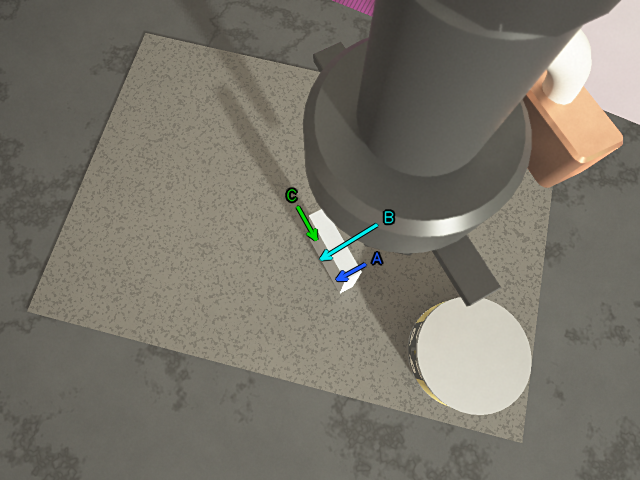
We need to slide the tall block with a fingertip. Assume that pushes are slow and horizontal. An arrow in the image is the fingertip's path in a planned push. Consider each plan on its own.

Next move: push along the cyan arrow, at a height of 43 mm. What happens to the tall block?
It starts to tip over.

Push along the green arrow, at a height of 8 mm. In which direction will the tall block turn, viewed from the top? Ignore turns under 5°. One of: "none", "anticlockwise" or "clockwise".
none
